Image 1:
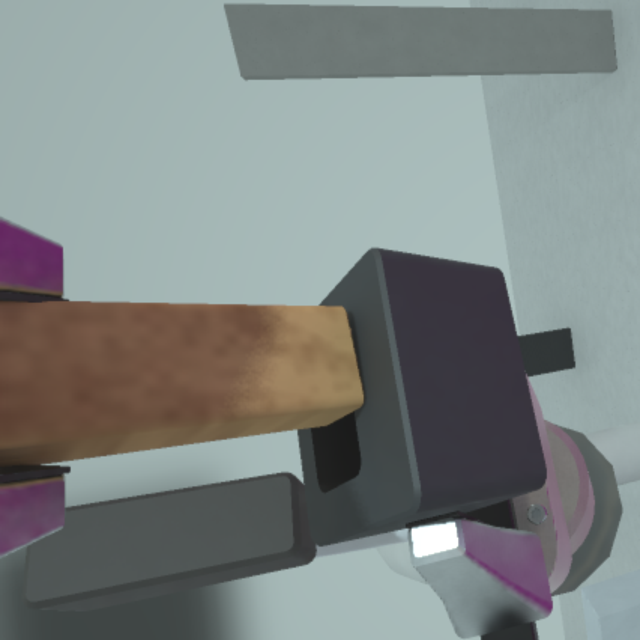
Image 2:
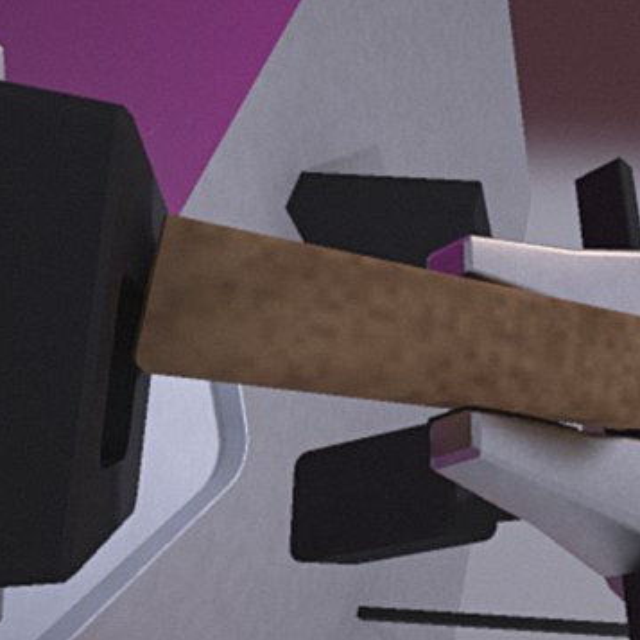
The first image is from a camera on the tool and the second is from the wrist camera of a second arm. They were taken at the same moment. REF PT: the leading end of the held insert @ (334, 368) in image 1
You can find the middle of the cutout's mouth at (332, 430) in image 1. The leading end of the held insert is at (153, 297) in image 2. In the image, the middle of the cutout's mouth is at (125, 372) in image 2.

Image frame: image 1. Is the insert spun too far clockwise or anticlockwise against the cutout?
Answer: clockwise
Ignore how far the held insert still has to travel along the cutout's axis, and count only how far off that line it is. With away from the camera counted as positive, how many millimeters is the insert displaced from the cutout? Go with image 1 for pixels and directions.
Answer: -4 mm
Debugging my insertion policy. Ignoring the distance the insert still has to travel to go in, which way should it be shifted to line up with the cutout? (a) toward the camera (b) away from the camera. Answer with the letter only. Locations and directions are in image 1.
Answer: b
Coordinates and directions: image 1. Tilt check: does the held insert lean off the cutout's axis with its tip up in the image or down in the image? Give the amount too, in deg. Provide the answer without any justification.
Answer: up, 4 degrees
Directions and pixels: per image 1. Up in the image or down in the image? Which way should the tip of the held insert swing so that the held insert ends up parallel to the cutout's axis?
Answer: down
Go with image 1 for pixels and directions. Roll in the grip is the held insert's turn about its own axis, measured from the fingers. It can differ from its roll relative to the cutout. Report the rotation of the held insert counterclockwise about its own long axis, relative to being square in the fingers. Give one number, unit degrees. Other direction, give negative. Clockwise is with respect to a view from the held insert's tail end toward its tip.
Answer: +15
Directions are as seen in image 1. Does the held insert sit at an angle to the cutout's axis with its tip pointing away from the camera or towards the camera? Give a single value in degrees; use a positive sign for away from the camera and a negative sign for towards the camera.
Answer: +3
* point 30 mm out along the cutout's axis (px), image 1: (83, 448)
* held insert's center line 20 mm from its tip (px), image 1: (180, 377)
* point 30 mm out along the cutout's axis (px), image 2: (430, 387)
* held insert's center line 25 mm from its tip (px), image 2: (387, 335)
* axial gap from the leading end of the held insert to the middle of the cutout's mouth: 1 mm
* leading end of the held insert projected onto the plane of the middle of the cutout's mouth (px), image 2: (143, 296)
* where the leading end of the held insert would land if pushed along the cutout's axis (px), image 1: (340, 368)
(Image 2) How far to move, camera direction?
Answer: 7 mm toward the camera.
